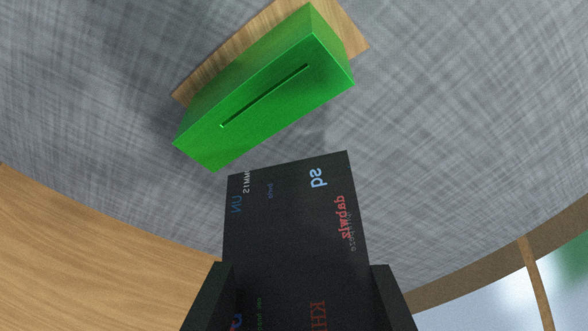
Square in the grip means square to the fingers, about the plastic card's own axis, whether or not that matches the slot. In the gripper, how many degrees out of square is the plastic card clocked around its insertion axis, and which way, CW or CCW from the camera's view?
14° CCW
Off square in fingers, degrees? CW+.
-14°
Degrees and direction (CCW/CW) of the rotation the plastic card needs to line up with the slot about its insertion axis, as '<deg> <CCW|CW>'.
24 CCW
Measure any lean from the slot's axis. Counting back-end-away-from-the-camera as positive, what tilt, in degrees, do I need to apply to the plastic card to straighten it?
-4 degrees
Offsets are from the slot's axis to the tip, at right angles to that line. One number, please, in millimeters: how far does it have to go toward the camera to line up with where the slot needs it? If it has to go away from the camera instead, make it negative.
+14 mm
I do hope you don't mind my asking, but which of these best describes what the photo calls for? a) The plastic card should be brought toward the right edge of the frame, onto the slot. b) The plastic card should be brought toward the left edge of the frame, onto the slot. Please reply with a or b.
b
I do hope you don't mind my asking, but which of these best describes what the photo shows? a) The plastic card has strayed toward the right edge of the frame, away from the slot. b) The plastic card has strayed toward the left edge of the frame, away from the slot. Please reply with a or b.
a
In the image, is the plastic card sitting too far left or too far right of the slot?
Right
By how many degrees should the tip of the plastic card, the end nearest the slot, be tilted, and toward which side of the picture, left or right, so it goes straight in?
5° to the right
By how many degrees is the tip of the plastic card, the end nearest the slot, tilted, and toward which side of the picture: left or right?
5° to the left
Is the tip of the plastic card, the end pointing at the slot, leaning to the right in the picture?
No
